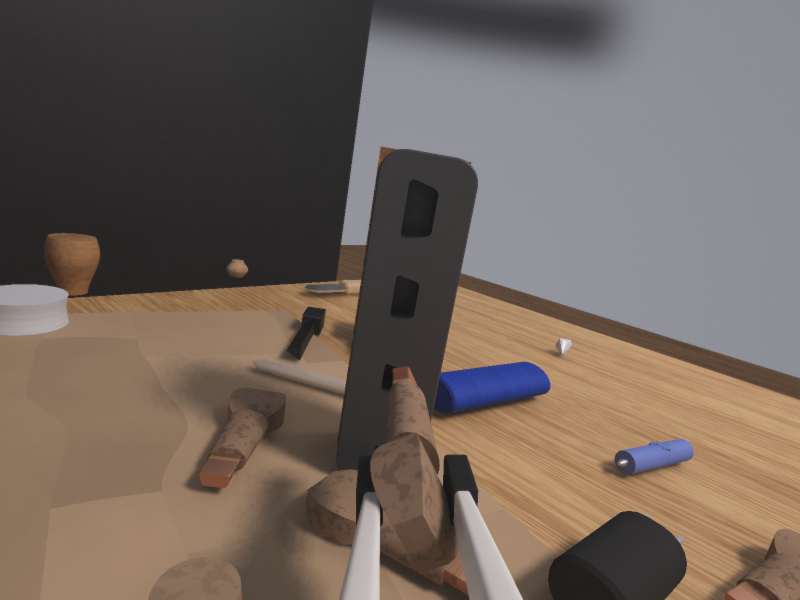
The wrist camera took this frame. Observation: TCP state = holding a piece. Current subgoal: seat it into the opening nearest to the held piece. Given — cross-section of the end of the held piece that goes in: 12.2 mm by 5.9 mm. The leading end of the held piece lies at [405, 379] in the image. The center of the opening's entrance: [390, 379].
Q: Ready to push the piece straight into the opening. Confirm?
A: Not yet. Tilt the piece's tail end 5° nearer to the camera, pivoting on its tip. Roll it 32° clockwise, as seen from its tail end. Move the piece 5.7 mm to the left and 10.1 mm further from the camera. Then guide it straight in.
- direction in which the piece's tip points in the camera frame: [-0.03, -0.34, 0.94]
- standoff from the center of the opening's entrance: 23.1 mm
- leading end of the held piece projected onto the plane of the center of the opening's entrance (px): [402, 355]
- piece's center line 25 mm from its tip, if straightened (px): [409, 413]
